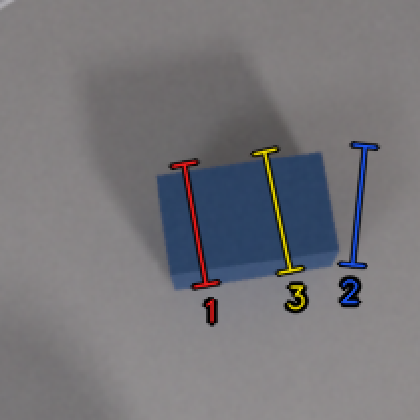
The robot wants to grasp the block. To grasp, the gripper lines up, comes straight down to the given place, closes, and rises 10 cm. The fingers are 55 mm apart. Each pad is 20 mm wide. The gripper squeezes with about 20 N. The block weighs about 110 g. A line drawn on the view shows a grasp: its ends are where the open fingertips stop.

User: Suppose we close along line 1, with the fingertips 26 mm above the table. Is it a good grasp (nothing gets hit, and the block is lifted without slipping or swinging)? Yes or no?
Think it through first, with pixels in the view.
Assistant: Open fingertips: (184, 164) and (206, 284)
Way in: clear.
The fingers overlap it by 11 mm from their tips.
Width at the pads: 44 mm
Once gripped, the pads press on it head-on.
Weight: about 110 g
Center of mass: (246, 223), 23 mm horizontally from the middle of where it's gripped
The pads can hold that.
Answer: Yes
